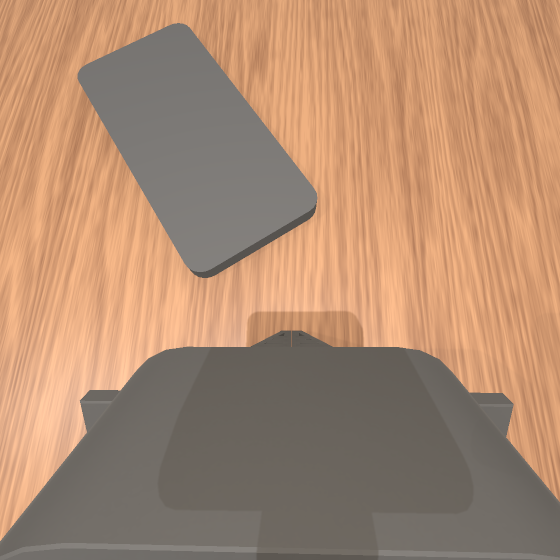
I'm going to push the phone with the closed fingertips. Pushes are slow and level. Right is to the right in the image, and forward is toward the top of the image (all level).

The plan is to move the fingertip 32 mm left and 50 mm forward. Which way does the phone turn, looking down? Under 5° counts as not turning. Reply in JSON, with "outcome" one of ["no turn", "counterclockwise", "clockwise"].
{"outcome": "no turn"}
